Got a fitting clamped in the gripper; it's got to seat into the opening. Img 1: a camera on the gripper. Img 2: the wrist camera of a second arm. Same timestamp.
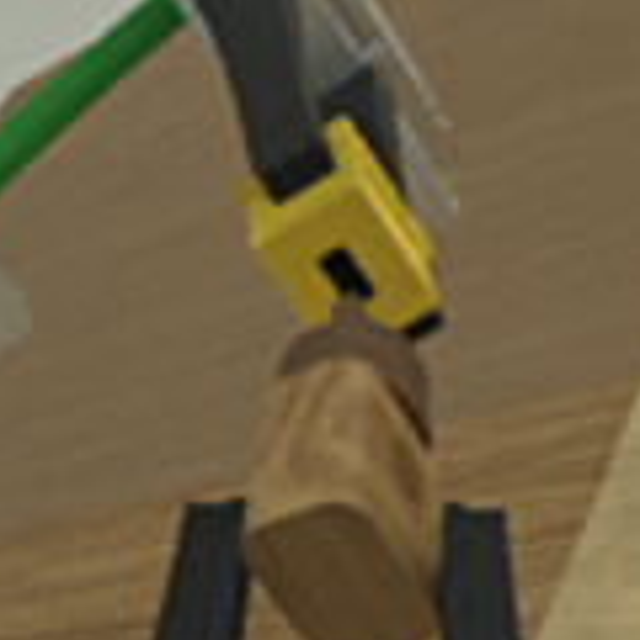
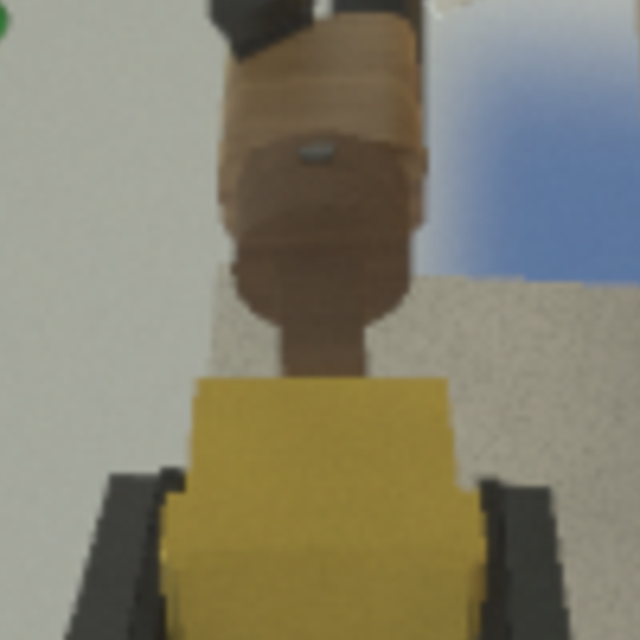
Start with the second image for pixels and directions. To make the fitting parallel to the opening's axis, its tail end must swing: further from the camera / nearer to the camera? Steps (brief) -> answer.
Tip at (322, 374)
50 mm back along its center line: (322, 96)
If it were straight, that would be at (320, 148)
The difference has a component of 54.6 px nearer to the camera
At about 6.72 px/mm, that's 54.6 / 6.72 = 8.1 mm
Its tail end leans asin(8.1 / 50) = 9° that way, so its tip points further from the camera
Answer: further
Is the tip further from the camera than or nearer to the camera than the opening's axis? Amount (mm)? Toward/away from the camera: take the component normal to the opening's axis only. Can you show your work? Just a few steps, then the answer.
The second image: tip at (322, 374), opening at (321, 453)
The first image: tip at (358, 317), opening at (347, 277)
Let g be the gap along the axis, d the offset away from the second image's camera, and s the offset to the right in the second image
s ≈ 0.2 mm
In the second image it looks 8.4 mm out along the axis: 0.64 g - 0.77 d = 8.4
In the first image it looks 0.2 mm across the axis (right is positive): 0.94 d + 0.33 s = 0.2
Solving: g = 13.3 mm, d = 0.1 mm
Answer: further, 0.1 mm
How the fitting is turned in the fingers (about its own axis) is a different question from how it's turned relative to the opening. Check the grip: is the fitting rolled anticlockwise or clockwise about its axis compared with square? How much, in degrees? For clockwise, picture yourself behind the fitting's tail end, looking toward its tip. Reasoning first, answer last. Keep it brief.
Across its tip, its midline runs from (284, 376) to (360, 372)
Square in the fingers, that would run from (290, 388) to (355, 360)
So it's rolled about 27° anticlockwise
Answer: anticlockwise, 27 deg
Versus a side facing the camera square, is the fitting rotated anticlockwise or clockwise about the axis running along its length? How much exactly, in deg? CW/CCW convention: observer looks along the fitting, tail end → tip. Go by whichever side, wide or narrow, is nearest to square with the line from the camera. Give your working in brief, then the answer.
Across its tip, its midline runs from (284, 376) to (360, 372)
Square to the camera, that would run from (284, 374) to (360, 374)
So it's rolled about 3° clockwise
Answer: clockwise, 3 deg
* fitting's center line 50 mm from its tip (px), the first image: (344, 547)
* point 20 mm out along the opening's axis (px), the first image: (361, 338)
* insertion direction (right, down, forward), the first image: [-0.11, -0.49, 0.87]
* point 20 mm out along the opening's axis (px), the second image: (320, 338)
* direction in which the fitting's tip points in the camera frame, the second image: [0.04, 0.69, -0.72]
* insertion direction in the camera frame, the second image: [0.05, 0.56, -0.83]
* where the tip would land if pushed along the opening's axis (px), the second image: (323, 454)
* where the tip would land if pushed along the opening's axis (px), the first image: (348, 278)
